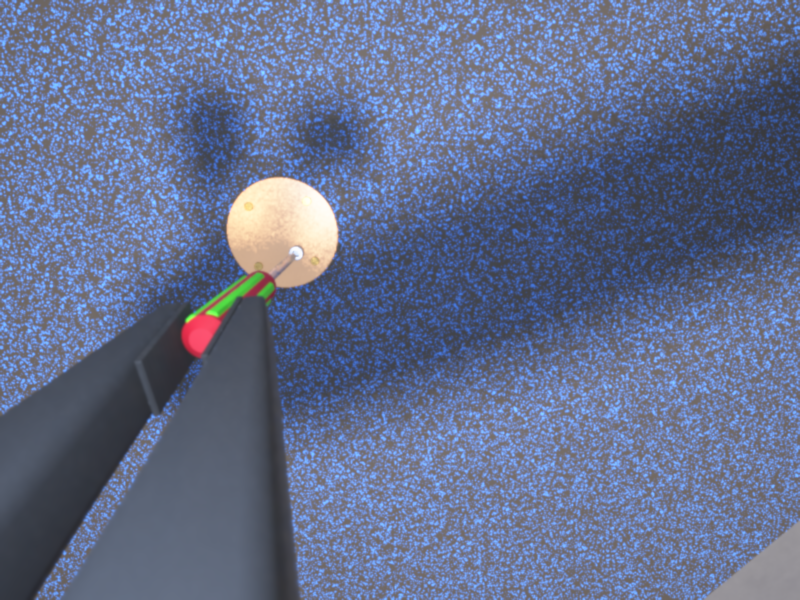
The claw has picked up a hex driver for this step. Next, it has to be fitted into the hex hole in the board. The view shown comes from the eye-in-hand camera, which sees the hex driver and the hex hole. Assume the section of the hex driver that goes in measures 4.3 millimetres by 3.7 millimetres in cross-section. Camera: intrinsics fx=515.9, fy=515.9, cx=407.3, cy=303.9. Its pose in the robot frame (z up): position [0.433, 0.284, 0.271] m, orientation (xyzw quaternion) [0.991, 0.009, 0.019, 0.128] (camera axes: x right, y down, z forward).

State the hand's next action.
It's lined up and straight, so guide it straight in.

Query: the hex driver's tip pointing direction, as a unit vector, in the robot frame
[0.00, 0.00, -1.00]

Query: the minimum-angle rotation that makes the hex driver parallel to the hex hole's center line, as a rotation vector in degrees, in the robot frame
[0, 0, 0]

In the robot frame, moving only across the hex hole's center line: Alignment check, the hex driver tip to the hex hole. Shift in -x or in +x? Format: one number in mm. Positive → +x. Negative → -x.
0
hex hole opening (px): (295, 253)
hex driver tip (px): (292, 256)
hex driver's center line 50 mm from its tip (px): (273, 274)
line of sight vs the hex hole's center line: 14°
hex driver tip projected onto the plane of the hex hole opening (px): (295, 253)
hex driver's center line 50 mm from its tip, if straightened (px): (272, 274)
